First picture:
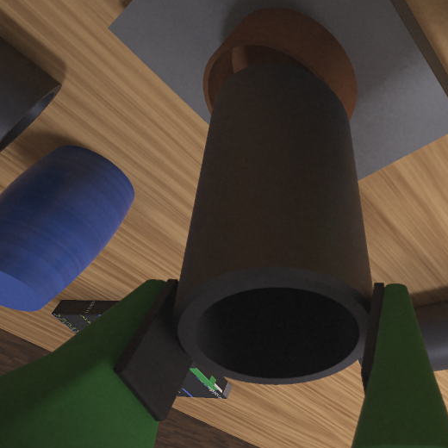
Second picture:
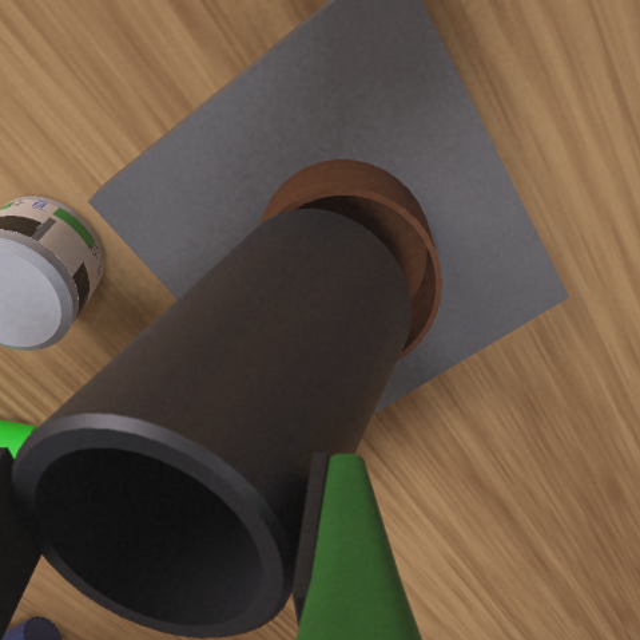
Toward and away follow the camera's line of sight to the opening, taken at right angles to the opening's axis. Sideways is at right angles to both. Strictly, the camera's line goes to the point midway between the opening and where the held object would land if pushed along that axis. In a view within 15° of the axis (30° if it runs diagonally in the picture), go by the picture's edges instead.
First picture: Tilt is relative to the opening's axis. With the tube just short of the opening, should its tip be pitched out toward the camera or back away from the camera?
Out toward the camera
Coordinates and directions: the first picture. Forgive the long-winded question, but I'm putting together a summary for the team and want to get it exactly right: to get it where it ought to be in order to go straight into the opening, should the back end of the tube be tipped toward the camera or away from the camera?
Away
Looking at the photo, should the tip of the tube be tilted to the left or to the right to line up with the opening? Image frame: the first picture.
To the right.
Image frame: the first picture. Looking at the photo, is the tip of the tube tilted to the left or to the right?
To the left.
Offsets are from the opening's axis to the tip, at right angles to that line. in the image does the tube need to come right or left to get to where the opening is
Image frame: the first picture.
left
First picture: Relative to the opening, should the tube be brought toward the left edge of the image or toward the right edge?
It should be brought toward the left edge.
